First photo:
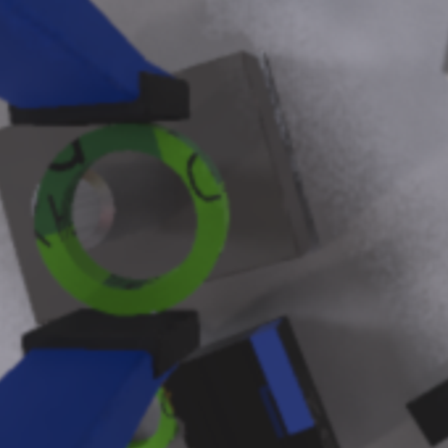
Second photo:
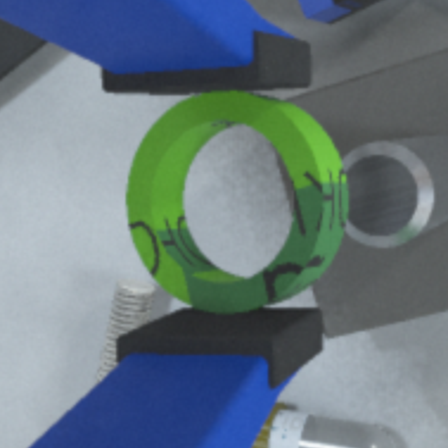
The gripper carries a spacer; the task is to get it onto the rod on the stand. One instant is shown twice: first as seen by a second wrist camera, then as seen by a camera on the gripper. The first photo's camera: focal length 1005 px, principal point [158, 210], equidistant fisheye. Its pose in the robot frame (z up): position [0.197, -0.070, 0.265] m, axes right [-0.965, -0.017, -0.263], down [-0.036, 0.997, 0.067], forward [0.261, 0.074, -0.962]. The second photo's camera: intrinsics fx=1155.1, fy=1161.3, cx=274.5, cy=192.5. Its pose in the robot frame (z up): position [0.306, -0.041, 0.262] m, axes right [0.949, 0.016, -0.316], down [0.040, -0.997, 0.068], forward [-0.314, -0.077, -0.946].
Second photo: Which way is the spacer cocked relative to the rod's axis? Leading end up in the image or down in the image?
down
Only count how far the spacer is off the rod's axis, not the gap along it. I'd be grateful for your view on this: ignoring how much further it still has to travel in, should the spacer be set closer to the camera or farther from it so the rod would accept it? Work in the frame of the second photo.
closer
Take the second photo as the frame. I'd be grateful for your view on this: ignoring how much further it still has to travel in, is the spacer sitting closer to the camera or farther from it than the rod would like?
farther
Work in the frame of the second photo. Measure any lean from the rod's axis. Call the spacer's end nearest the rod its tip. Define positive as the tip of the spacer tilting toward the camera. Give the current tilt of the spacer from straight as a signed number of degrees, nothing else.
6
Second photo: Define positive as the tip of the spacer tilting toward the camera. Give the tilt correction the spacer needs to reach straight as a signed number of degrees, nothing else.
-6
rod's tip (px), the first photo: [69, 209]
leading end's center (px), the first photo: [137, 213]
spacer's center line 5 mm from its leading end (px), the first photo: [132, 217]
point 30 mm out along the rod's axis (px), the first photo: [6, 220]
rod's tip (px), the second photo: [378, 195]
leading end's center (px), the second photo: [250, 200]
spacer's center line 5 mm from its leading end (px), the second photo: [235, 201]
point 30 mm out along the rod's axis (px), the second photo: [326, 211]
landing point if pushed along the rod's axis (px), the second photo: [275, 195]
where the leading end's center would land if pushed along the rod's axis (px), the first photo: [155, 209]
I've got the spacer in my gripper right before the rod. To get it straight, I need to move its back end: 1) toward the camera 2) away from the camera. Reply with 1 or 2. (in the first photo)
2
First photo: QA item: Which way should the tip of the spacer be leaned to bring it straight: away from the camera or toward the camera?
The tip should be leaned 6° toward the camera.
